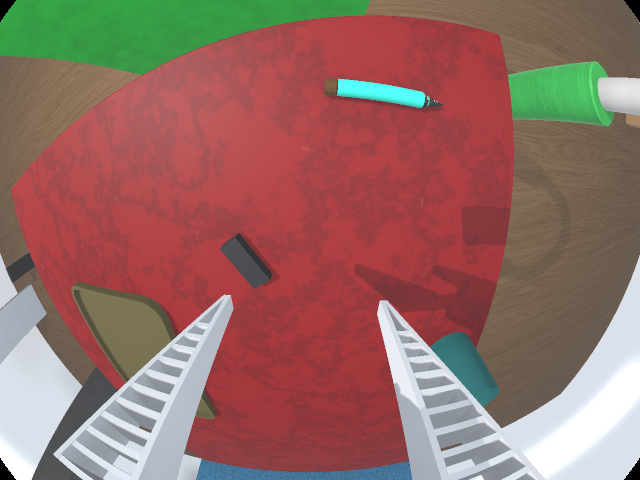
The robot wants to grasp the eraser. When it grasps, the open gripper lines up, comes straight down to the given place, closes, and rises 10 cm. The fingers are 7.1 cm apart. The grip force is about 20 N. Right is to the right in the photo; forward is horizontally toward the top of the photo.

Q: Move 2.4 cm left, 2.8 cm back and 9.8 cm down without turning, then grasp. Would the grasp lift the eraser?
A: No.
